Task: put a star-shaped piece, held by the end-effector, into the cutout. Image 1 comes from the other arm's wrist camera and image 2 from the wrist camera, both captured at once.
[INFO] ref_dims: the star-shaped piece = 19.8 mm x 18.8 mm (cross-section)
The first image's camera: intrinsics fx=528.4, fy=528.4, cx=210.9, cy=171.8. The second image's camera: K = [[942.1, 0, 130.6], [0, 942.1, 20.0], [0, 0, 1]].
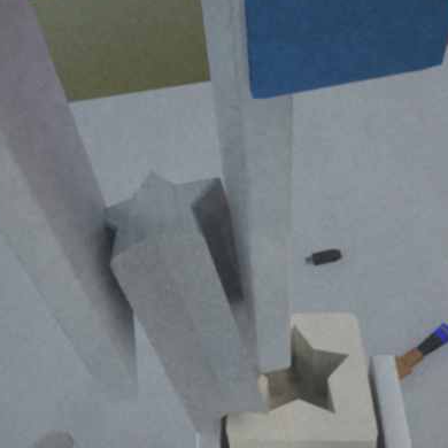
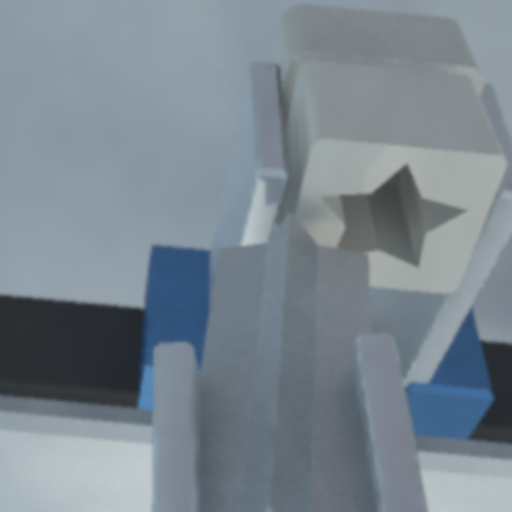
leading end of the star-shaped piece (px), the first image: (226, 382)
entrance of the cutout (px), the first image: (296, 370)
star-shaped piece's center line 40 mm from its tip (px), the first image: (155, 213)
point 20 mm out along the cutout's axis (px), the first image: (292, 299)
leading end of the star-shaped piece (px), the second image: (293, 266)
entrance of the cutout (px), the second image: (388, 220)
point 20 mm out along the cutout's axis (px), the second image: (418, 342)
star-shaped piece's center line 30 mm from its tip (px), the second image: (281, 470)
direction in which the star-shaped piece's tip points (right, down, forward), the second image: [0.19, -0.53, 0.83]
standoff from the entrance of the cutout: 5 mm
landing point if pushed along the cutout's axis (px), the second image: (290, 240)
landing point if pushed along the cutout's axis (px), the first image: (229, 397)

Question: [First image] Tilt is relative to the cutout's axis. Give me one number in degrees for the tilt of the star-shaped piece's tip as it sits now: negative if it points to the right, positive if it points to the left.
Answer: -8°

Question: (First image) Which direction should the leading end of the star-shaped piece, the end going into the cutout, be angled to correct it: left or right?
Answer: left

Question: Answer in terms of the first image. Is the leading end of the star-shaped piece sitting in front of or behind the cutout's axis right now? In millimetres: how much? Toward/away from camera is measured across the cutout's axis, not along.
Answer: in front, 4 mm

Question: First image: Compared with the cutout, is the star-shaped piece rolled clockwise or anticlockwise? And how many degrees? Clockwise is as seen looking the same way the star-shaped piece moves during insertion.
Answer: anticlockwise, 12 degrees

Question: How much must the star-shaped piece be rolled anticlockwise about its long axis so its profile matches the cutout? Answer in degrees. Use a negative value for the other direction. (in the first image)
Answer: -12

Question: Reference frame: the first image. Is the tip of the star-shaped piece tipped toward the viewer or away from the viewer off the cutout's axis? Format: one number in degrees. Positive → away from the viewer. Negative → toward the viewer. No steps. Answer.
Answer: -1

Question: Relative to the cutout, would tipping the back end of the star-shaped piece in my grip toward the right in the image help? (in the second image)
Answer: Yes

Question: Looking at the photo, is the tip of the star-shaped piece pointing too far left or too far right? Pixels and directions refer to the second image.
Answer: It's pointing too far right.
